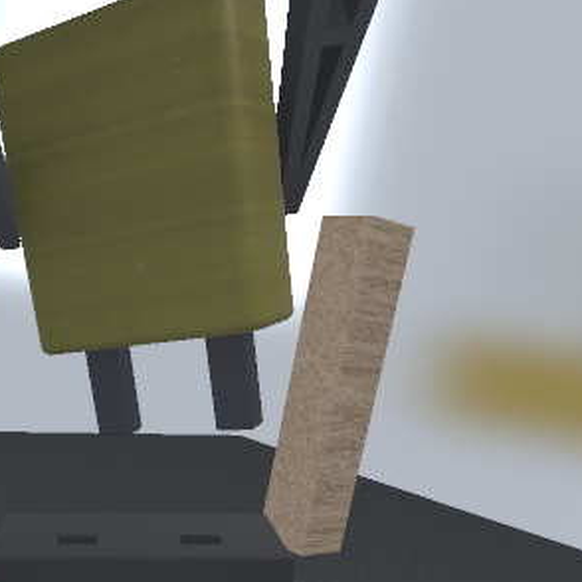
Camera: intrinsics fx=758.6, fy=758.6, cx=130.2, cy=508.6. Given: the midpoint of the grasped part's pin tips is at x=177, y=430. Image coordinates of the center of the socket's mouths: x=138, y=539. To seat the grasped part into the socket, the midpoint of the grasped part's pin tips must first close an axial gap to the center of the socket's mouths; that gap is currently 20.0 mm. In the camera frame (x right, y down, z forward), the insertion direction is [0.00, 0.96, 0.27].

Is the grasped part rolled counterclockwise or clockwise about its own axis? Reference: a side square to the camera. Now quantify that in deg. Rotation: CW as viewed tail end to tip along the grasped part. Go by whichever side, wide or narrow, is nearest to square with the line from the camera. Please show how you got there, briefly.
Across its tip, its midline runs from x=105, y=434 to x=258, y=427
Square to the camera, that would run from x=93, y=443 to x=263, y=418
So it's rolled about 28° clockwise
So: clockwise, 28°
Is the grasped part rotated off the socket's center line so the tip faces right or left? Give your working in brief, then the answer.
Tip at x=177, y=430
50 mm back along its center line: x=130, y=97
If it were straight, that would be at x=183, y=94
The difference has a component of 52.6 px left
At about 6.81 px/mm, that's 52.6 / 6.81 = 7.7 mm
Its tail end leans asin(7.7 / 50) = 9° that way, so its tip points right
So: right
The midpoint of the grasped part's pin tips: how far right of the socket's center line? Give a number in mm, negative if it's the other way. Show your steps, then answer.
Tip at x=177, y=430, socket at x=138, y=539
Gap along the axis ≈ 20.0 mm
Pushed straight in, it lands at x=175, y=546
Its miss has a component of 37.3 px right
Scale that way ≈ 5.74 px/mm
Offset = 37.3 / 5.74 = 6.5 mm
So: +6.5
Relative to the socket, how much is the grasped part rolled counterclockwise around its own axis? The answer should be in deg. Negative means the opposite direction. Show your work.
Across its tip, its midline runs from x=105, y=434 to x=258, y=427
Matched to the socket, that would run from x=93, y=443 to x=263, y=417
So it's rolled about 30° clockwise
So: -30
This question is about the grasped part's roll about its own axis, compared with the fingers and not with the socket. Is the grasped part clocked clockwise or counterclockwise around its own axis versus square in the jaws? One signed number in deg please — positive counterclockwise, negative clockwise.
-29
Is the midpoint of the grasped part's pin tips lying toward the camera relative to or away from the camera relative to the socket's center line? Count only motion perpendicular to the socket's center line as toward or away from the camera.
toward
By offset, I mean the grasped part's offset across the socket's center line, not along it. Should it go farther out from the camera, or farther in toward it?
Farther out from the camera, 3.3 mm.
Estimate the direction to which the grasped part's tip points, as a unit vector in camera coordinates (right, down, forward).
[0.16, 0.95, 0.28]
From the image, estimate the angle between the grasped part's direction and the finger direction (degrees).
52°
